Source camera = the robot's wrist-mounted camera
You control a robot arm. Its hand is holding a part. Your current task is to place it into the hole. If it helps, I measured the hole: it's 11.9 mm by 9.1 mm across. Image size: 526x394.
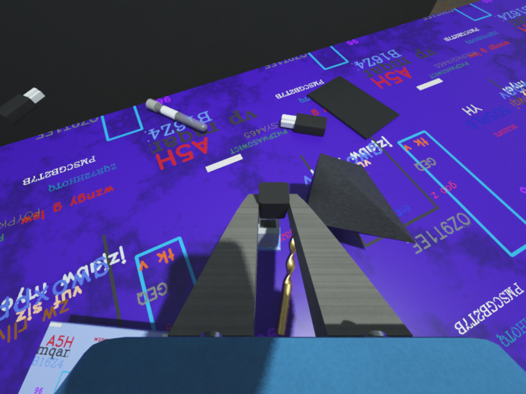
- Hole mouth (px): (268,223)
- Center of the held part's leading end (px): (271,215)
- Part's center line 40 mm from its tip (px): (273,197)
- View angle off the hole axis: 30°
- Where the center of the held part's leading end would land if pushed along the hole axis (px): (271,220)
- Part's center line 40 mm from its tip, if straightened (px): (273,180)
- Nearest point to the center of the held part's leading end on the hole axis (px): (268,218)
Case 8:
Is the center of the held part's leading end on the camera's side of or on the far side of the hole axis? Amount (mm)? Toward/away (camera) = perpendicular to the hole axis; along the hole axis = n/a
Far side, 3 mm
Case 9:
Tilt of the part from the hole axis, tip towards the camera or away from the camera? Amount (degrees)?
Away, 16°
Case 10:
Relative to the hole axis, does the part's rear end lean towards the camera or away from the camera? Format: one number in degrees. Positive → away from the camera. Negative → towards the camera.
-16
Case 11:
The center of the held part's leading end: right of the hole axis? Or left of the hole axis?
Right
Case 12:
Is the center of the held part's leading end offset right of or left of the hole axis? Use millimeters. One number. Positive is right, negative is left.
3
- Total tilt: 16°
